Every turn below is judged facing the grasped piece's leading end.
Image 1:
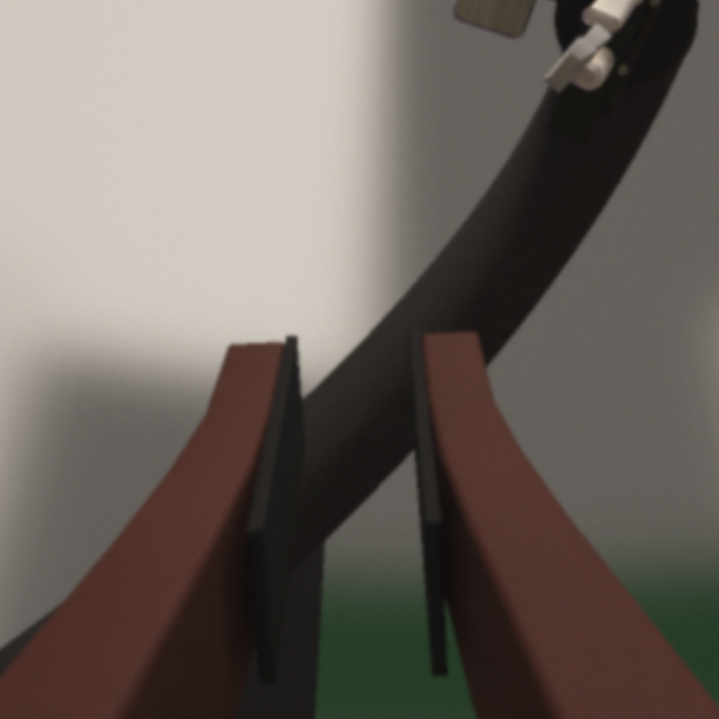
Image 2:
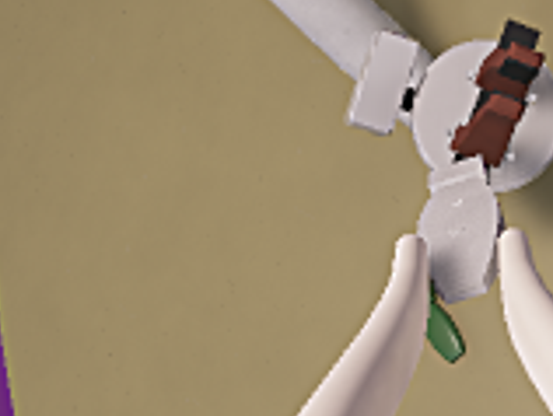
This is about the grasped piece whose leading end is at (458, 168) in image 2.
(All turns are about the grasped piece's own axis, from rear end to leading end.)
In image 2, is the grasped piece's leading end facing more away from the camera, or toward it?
Away

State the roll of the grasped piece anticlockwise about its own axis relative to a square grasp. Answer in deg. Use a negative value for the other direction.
-16
